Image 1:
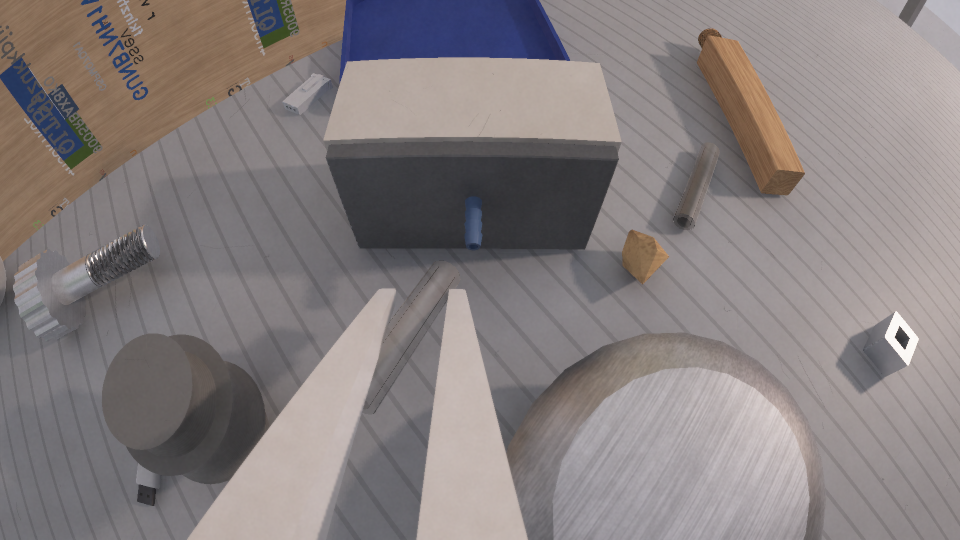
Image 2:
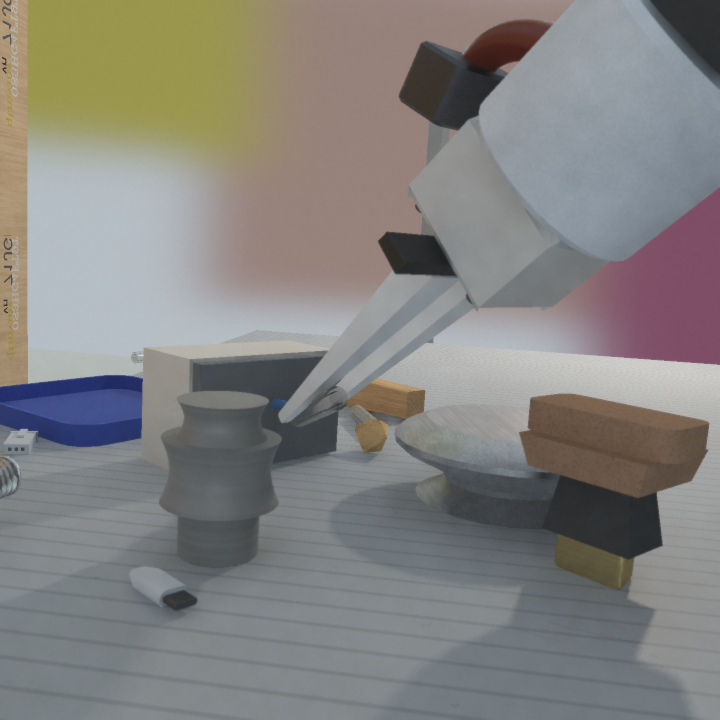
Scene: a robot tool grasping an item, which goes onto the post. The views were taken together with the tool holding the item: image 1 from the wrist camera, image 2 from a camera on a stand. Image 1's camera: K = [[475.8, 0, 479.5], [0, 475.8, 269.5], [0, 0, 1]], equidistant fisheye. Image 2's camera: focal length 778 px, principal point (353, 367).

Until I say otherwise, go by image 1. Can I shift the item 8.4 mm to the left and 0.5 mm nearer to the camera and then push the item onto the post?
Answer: No. That move goes the wrong way. Swing the item's tail end 22° to the right and 22° further from the camera, pivoting on its leading end. Move the item 8.4 mm to the right and 0.5 mm nearer to the camera. Then push it straight on.
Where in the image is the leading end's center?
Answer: (445, 273)
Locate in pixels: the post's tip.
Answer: (473, 246)
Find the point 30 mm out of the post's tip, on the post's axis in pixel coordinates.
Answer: (472, 336)
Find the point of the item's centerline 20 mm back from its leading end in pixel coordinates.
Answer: (416, 315)
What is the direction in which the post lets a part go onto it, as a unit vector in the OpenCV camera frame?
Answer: [0.00, -0.88, 0.48]
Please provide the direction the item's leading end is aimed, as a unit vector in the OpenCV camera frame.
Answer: [0.36, -0.58, 0.73]
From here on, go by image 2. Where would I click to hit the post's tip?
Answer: (299, 410)
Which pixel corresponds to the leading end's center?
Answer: (298, 416)
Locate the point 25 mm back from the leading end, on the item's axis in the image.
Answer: (315, 408)
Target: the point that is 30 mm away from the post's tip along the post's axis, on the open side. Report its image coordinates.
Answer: (341, 422)
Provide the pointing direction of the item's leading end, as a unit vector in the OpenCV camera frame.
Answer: [-0.37, 0.20, 0.91]
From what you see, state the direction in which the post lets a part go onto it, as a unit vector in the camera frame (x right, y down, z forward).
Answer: [-0.70, -0.15, 0.70]
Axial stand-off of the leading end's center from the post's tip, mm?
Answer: 9.5 mm
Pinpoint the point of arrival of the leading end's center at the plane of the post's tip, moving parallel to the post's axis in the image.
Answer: (285, 412)
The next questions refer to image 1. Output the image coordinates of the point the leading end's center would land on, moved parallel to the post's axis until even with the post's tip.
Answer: (446, 247)
